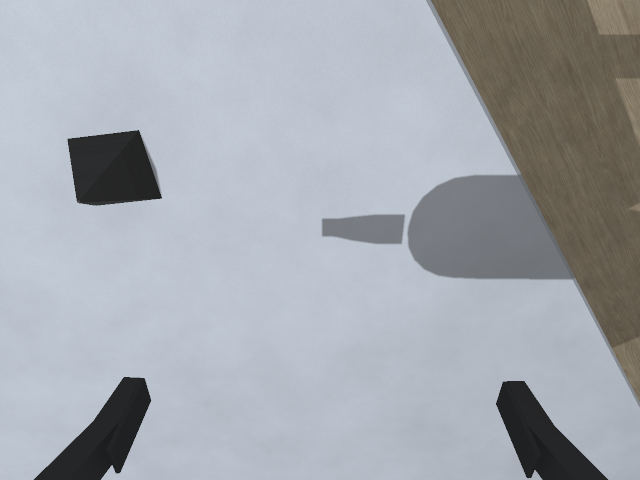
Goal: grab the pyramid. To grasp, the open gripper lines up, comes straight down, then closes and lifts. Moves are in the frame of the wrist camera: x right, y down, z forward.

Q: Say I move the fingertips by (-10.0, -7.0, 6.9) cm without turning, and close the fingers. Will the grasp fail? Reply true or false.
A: false
